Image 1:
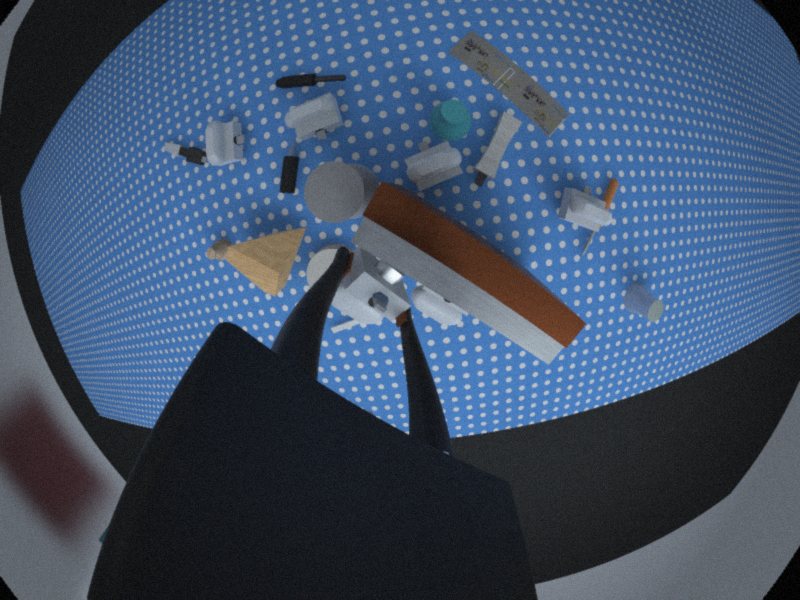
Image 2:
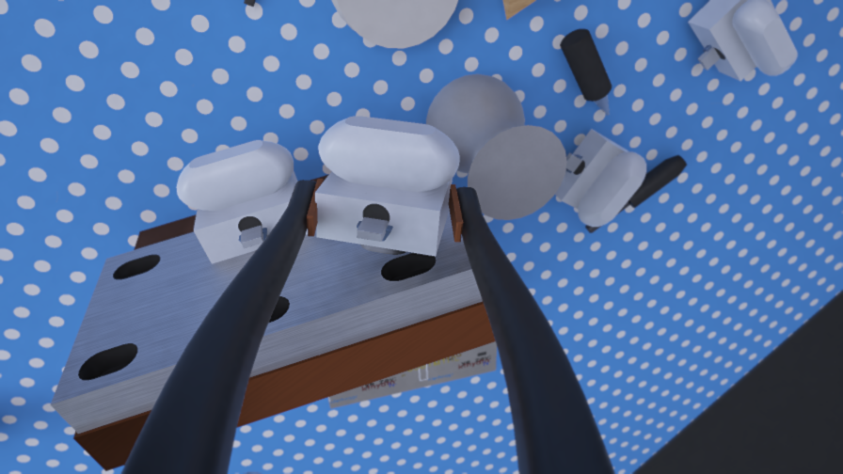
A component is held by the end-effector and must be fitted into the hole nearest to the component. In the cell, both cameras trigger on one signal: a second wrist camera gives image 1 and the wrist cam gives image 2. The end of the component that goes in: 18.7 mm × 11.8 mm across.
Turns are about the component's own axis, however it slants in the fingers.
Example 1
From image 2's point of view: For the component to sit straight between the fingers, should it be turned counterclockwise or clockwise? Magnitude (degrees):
13° counterclockwise
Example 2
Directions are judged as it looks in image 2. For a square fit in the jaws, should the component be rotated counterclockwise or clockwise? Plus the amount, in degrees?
13° counterclockwise
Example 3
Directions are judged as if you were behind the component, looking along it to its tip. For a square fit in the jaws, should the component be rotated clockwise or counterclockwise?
Counterclockwise
